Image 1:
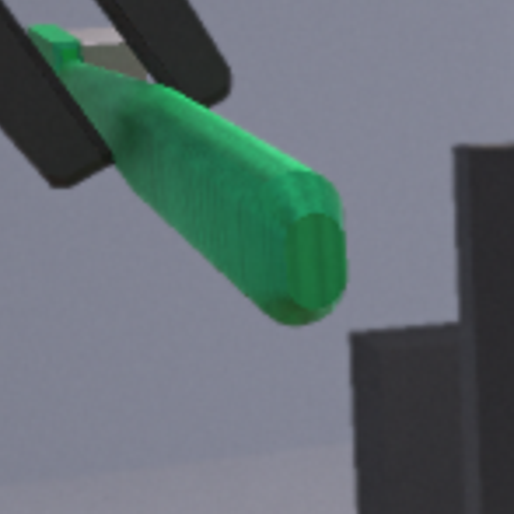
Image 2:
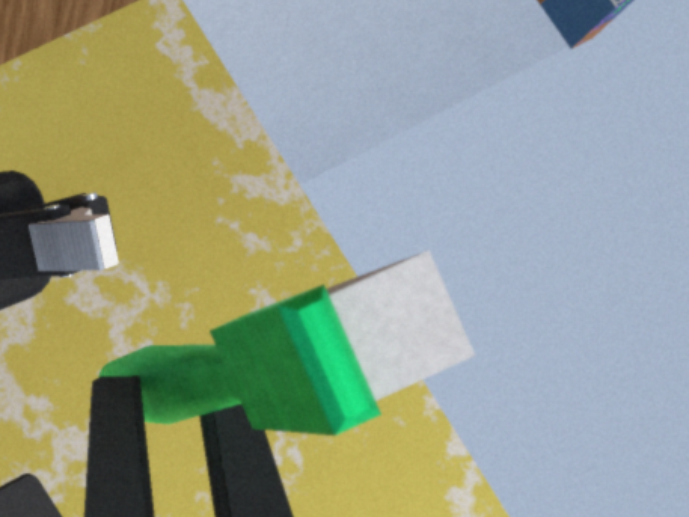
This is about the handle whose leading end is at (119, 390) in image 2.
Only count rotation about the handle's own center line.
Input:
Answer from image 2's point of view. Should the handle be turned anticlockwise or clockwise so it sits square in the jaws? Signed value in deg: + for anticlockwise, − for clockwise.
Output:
-24
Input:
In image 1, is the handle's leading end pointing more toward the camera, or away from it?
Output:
toward
